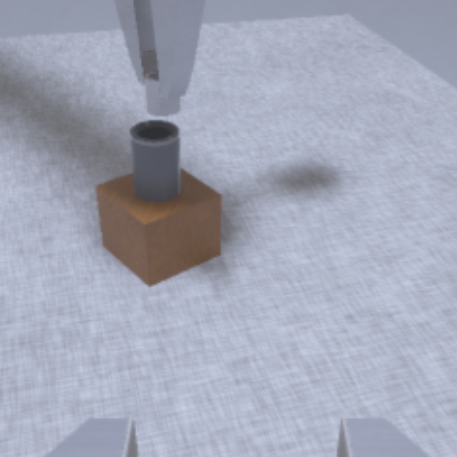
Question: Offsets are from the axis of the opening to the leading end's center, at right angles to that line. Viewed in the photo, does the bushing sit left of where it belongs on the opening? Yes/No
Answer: No

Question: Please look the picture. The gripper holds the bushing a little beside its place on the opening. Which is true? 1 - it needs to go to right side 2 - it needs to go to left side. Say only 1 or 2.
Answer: 2

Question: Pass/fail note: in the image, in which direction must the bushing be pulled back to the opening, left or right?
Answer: Left

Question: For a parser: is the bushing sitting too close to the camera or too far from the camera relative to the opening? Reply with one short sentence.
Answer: It is too far from the camera.
